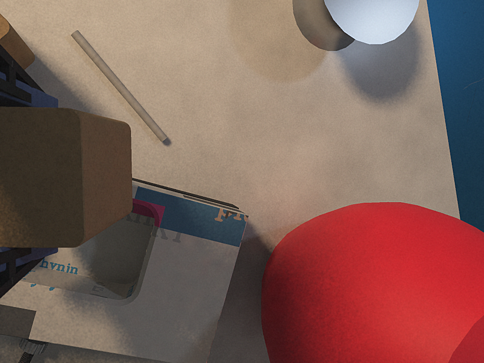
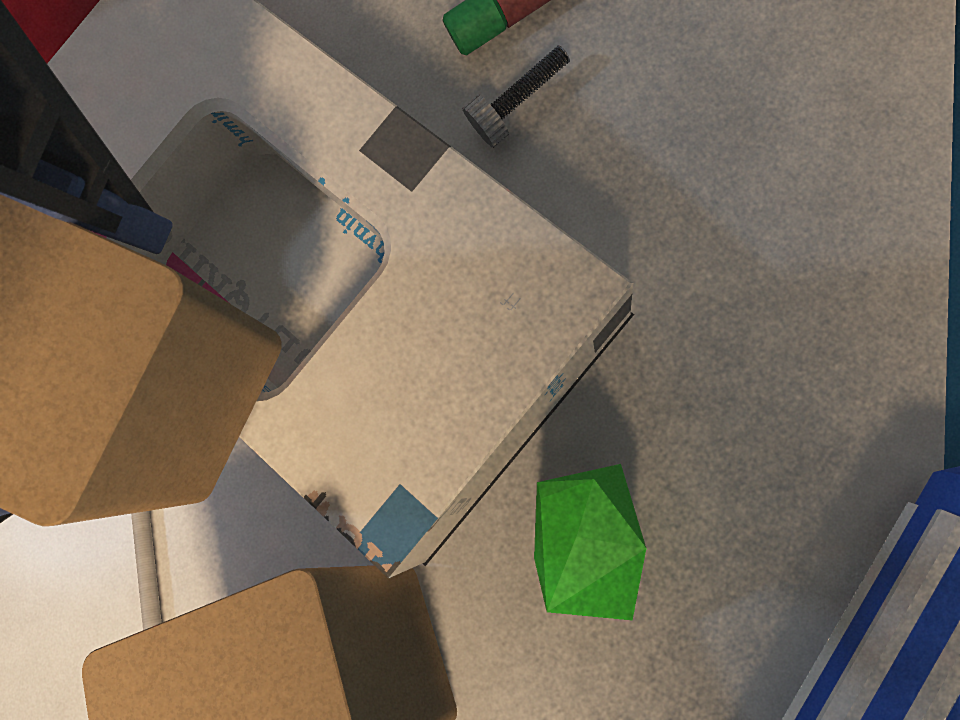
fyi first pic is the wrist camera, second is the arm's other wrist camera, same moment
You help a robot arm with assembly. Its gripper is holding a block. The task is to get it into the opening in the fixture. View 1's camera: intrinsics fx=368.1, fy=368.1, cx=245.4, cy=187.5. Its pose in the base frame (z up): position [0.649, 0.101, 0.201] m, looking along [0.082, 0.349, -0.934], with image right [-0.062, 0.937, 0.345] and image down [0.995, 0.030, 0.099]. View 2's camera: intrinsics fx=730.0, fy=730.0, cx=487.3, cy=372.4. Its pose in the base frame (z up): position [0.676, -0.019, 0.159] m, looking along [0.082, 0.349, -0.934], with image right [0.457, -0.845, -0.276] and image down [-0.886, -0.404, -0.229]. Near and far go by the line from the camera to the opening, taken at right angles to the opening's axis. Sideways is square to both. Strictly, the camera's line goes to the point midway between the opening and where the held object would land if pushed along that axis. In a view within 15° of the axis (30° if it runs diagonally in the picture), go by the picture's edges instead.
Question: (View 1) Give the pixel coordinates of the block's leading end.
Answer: (66, 168)

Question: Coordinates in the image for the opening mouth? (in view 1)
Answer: (78, 242)

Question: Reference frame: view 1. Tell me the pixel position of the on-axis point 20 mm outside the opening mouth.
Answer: (65, 253)

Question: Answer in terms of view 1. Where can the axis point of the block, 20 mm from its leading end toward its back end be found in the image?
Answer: (39, 171)

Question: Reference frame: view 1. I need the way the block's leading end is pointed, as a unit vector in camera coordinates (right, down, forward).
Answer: [-0.04, -0.11, 0.99]

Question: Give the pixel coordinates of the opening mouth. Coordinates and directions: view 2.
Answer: (234, 243)

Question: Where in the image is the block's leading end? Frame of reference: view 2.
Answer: (132, 369)

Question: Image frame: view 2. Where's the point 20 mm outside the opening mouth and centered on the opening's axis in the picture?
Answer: (178, 209)

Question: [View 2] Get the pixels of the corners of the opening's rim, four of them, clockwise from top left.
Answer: (211, 94), (395, 242), (259, 405), (86, 244)

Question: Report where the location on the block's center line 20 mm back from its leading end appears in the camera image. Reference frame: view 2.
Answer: (72, 354)

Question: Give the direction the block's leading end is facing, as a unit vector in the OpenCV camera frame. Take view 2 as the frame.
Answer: [0.00, 0.12, 0.99]

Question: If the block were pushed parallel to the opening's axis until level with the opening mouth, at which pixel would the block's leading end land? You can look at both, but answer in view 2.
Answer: (173, 378)

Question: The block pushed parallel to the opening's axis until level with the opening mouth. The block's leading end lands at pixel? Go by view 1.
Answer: (75, 168)

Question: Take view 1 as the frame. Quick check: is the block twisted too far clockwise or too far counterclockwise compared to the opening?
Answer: counterclockwise

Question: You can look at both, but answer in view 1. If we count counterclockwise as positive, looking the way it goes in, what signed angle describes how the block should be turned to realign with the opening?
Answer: -16.0°

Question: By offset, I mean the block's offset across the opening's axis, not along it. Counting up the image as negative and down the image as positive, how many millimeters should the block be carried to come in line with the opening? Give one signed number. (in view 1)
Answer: +30.4 mm

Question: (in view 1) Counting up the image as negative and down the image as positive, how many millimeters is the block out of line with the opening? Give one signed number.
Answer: -30.4 mm

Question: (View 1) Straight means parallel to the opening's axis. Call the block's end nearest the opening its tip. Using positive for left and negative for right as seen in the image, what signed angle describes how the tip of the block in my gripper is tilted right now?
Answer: -9.8°

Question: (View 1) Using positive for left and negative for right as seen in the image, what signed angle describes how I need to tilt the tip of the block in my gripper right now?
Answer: 9.8°

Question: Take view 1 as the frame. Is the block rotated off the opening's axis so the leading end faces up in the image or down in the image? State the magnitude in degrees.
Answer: Up, 2.6°

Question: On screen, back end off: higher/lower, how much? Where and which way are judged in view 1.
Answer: Lower, 2.6°

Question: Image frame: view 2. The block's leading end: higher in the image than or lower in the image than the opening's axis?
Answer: Lower

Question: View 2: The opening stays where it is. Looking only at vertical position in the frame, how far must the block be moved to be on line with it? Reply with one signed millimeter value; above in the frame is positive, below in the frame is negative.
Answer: +30.4 mm
